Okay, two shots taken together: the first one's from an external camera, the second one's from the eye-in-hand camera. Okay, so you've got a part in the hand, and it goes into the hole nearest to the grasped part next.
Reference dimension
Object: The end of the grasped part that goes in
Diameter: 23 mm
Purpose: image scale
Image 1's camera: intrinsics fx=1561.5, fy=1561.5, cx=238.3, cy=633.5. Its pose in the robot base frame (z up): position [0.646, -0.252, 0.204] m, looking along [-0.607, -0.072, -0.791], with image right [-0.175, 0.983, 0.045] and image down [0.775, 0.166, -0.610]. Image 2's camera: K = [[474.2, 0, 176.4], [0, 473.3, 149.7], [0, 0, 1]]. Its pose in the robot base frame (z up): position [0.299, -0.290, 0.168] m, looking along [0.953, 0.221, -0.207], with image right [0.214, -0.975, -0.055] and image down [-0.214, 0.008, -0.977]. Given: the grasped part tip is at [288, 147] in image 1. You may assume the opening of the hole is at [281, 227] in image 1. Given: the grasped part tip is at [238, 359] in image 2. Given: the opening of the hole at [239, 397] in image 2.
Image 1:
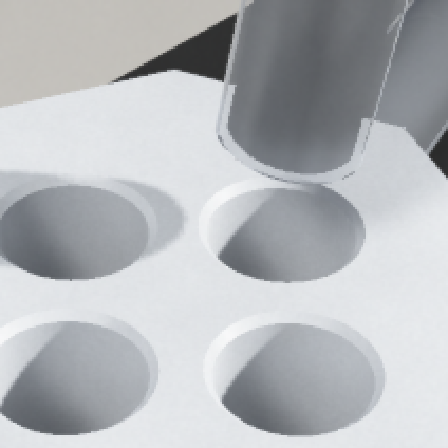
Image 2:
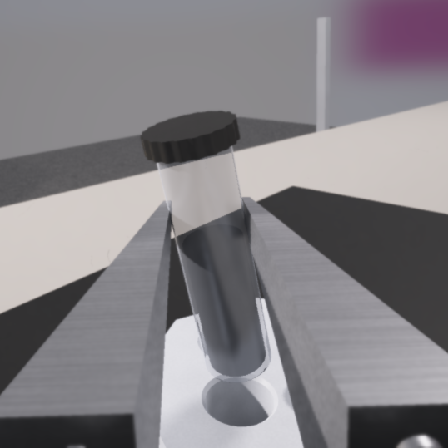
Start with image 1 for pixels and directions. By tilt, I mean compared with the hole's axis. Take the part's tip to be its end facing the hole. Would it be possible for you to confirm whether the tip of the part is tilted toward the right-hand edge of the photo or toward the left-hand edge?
It is tilted toward the left-hand edge.

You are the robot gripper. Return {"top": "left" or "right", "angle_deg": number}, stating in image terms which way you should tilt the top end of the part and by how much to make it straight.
{"top": "left", "angle_deg": 8.4}

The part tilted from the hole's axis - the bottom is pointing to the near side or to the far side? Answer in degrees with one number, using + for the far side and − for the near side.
-6.4
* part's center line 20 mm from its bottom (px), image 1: [319, 21]
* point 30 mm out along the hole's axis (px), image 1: [295, 58]
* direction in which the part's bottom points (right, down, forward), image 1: [-0.20, 0.67, 0.71]
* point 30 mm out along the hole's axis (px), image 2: [236, 320]
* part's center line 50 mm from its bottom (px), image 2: [210, 231]
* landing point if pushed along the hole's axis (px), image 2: [239, 397]
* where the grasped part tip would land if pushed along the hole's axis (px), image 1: [281, 228]

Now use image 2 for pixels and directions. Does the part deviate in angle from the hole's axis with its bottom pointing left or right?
right

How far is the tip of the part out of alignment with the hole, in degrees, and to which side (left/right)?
8.4 degrees, right
